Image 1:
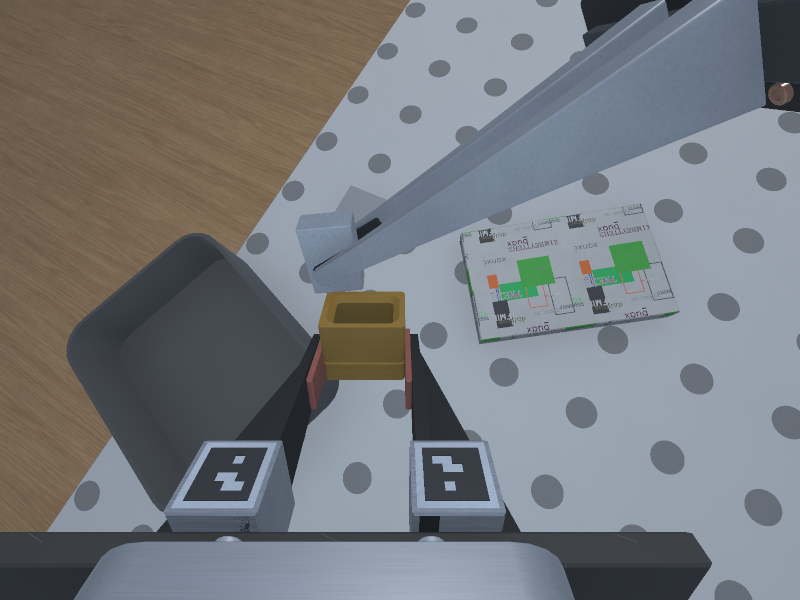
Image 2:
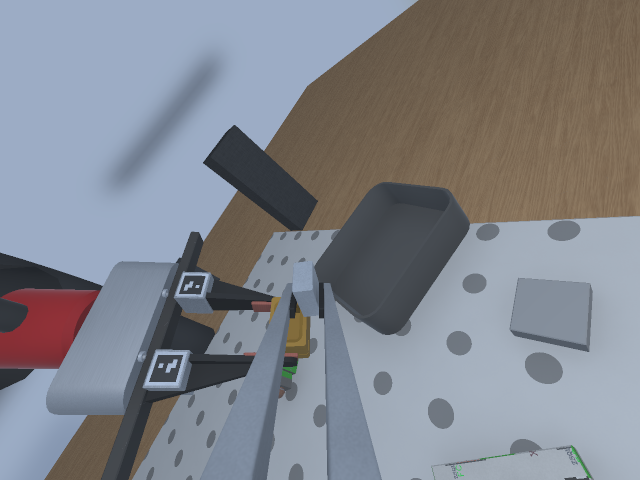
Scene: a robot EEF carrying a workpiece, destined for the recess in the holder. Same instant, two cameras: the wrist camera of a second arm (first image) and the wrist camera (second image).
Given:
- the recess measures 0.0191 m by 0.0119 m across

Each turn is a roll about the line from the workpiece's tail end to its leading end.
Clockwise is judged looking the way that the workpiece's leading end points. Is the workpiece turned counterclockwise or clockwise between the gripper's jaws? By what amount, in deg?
1.4° counterclockwise
